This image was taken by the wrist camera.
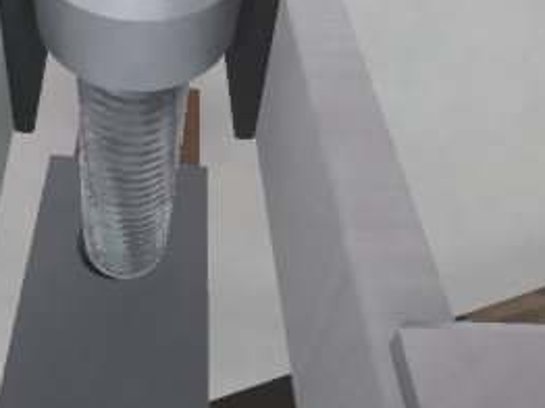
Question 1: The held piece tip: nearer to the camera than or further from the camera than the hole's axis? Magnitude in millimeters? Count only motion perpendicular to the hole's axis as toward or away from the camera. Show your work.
Tip at (125, 240), hole at (116, 242)
Gap along the axis ≈ 12.5 mm
Pushed straight in, it lands at (124, 275)
Its miss has a component of 32.6 px nearer to the camera
Scale that way ≈ 4.39 px/mm
Offset = 32.6 / 4.39 = 7.4 mm
Final answer: nearer, 7.4 mm
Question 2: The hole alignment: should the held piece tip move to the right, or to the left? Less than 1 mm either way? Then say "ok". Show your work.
Tip at (125, 240), hole at (116, 242)
Gap along the axis ≈ 12.5 mm
Pushed straight in, it lands at (124, 275)
Its miss has a component of 8.4 px to the right
Scale that way ≈ 4.81 px/mm
Offset = 8.4 / 4.81 = 1.7 mm
Final answer: left
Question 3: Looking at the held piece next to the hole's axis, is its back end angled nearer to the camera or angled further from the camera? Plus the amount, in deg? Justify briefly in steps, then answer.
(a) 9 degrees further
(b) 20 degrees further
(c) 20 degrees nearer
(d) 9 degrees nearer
If it were straight, the held piece would be seen about 33° from end-on
It's seen about 24° from end-on
Its back end leans 33 - 24 = 9° nearer to the camera, so its tip points further from the camera
Final answer: d
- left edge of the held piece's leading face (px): (87, 239)
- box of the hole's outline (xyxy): [76, 208, 155, 279]
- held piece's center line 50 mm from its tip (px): (132, 85)
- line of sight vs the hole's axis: 33 degrees
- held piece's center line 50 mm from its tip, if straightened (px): (127, 47)
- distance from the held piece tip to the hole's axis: 7.6 mm
